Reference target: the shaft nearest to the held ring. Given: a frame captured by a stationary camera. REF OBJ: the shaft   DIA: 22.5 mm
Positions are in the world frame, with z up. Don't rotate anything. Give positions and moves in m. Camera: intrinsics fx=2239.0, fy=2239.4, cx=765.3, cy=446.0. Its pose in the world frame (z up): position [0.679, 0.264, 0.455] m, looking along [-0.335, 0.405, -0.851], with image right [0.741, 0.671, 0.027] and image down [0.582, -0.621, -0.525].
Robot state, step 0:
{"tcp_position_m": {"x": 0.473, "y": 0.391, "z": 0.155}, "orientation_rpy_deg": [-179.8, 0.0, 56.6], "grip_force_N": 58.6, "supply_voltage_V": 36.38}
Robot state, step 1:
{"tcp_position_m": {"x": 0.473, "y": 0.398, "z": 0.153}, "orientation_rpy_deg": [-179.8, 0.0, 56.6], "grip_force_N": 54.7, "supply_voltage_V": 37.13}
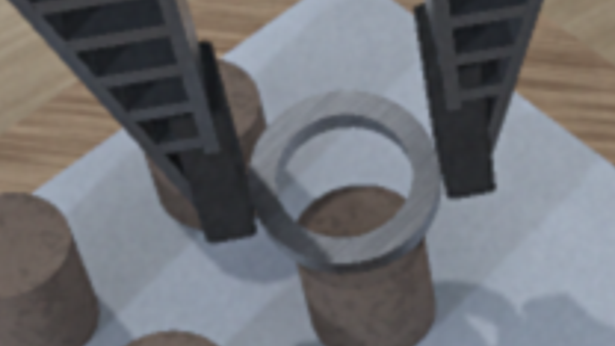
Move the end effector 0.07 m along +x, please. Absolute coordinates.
{"x": 0.543, "y": 0.398, "z": 0.153}
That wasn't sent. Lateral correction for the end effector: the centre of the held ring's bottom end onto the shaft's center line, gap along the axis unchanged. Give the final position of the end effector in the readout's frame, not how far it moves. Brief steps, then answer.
Now at {"x": 0.473, "y": 0.398, "z": 0.153}
Move by {"x": 0.006, "y": -0.004, "z": 0.000}
x: 0.473 + 0.006 = 0.479
y: 0.398 - 0.004 = 0.394
z: 0.153 + 0.000 = 0.153
Answer: {"x": 0.479, "y": 0.394, "z": 0.153}
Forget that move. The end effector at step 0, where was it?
{"x": 0.473, "y": 0.391, "z": 0.155}
